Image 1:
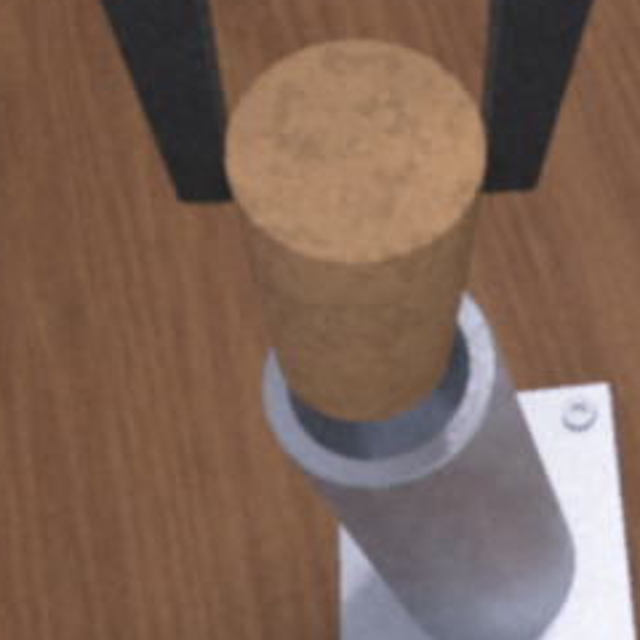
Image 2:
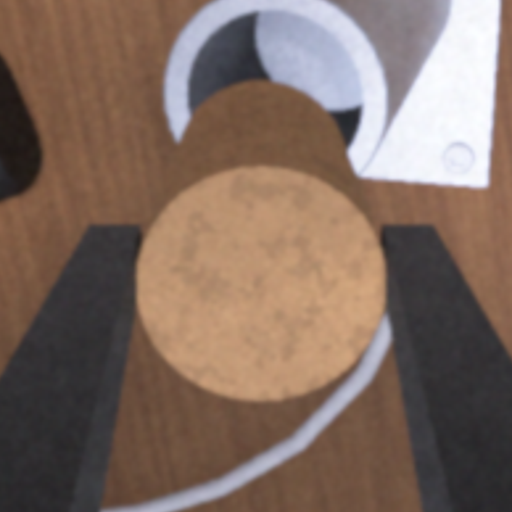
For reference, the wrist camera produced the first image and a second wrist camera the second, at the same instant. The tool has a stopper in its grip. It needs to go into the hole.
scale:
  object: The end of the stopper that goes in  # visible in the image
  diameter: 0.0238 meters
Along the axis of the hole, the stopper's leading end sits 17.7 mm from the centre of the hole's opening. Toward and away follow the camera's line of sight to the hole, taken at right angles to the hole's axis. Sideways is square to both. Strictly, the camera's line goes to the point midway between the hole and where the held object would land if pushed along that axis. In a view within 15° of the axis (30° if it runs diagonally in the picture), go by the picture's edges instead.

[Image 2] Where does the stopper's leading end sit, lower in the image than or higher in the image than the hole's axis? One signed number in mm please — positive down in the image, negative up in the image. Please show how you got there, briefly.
Tip at (261, 162), hole at (274, 99)
Gap along the axis ≈ 17.7 mm
Pushed straight in, it lands at (289, 127)
Its miss has a component of 27.2 px down in the image
Scale that way ≈ 7.18 px/mm
Offset = 27.2 / 7.18 = 3.8 mm
Answer: 3.8
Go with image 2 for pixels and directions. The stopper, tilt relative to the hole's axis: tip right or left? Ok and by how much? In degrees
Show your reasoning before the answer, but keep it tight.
Tip at (261, 162)
30 mm back along its center line: (261, 242)
If it were straight, that would be at (201, 237)
The difference has a component of 57.9 px right
At about 8.99 px/mm, that's 57.9 / 8.99 = 6.4 mm
Its rear end leans asin(6.4 / 30) = 12° that way, so its tip points left
Answer: left, 12°
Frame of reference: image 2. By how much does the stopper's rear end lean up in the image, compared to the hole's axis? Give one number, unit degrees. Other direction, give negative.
-1
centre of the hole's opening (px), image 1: (377, 370)
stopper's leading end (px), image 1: (362, 338)
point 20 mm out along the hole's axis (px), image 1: (340, 303)
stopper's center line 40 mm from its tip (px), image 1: (356, 165)
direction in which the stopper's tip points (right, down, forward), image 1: [0.02, 0.53, 0.85]
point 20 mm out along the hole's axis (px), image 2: (240, 137)
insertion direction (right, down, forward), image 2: [0.21, -0.32, 0.92]
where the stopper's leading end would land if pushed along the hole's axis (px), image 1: (394, 395)
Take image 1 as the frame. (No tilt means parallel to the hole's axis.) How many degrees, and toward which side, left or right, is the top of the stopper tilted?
11 degrees, right
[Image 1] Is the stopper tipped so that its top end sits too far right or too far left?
right
